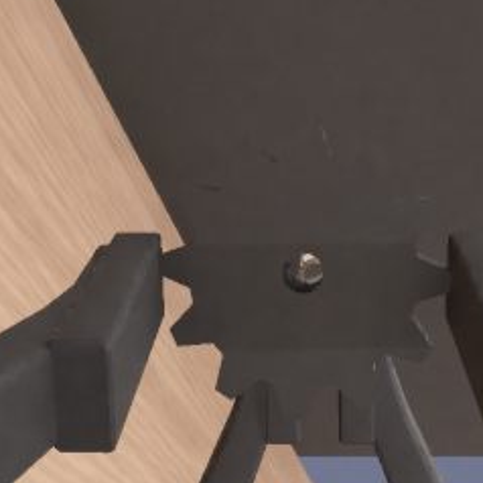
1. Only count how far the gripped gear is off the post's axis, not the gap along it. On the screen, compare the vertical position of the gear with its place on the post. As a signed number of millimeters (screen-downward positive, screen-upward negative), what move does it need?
+2.0 mm
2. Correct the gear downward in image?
Yes
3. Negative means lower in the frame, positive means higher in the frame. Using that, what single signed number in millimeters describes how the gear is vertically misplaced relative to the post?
+2.0 mm
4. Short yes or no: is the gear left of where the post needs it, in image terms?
Yes
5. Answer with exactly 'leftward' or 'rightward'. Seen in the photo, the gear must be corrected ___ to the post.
rightward
